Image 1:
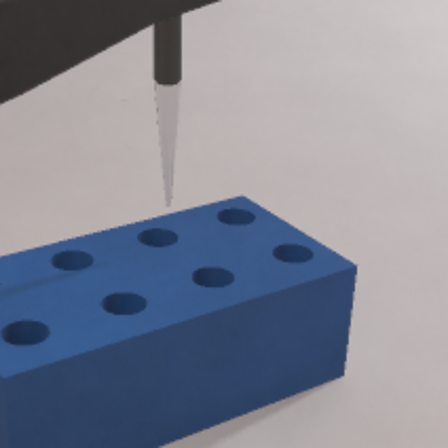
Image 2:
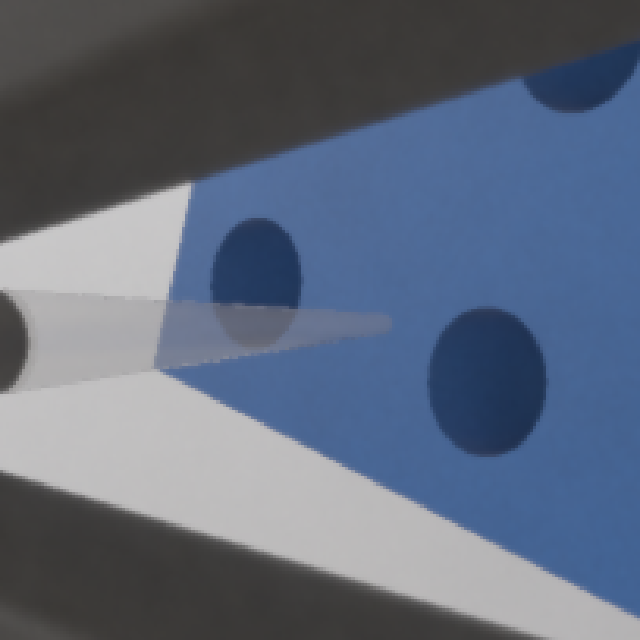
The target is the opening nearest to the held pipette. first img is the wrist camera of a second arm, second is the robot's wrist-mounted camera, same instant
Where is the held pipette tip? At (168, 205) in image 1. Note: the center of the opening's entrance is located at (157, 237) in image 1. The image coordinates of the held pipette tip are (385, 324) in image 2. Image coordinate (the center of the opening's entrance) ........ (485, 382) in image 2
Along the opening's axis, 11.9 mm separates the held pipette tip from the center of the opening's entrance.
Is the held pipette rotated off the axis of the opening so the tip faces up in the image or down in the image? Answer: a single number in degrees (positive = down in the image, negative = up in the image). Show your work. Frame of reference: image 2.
Tip at (385, 324)
30 mm back along its center line: (69, 338)
If it were straight, that would be at (74, 323)
The difference has a component of 15.2 px down in the image
At about 13.84 px/mm, that's 15.2 / 13.84 = 1.1 mm
Its back end leans asin(1.1 / 30) = 2° that way, so its tip points up in the image
Answer: -2
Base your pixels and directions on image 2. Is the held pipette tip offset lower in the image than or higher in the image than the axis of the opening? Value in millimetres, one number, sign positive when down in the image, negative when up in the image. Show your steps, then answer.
Tip at (385, 324), opening at (485, 382)
Gap along the axis ≈ 11.9 mm
Pushed straight in, it lands at (495, 324)
Its miss has a component of 57.6 px up in the image
Scale that way ≈ 12.36 px/mm
Offset = 57.6 / 12.36 = 4.7 mm
Answer: -4.7
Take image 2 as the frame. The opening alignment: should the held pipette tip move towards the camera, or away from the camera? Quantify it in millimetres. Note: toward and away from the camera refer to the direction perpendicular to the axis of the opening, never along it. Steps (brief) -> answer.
Image 2: tip at (385, 324), opening at (485, 382)
Image 1: tip at (168, 205), opening at (157, 237)
Let g be the gap along the axis, d the offset away from image 2's camera, and s the offset downward in image 2
s ≈ -4.7 mm
In image 2 it looks 7.2 mm out along the axis: 0.68 g + 0.74 d + 0.01 s = 7.2
In image 1 it looks 9.0 mm out along the axis: 0.9 g + 0.34 d + 0.28 s = 9.0
Solving: g = 11.9 mm, d = -1.1 mm
Answer: away, 1.1 mm
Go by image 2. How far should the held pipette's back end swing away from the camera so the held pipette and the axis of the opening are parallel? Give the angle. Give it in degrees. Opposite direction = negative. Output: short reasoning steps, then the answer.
If it were straight, the held pipette would be seen about 45° from end-on
It's seen about 46° from end-on
Its back end leans 46 - 45 = 1° away from the camera, so its tip points towards the camera
Answer: -1
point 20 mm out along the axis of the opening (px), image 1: (158, 174)
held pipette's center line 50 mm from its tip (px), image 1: (167, 27)
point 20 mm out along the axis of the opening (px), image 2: (296, 384)
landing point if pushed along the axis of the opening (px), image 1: (168, 243)
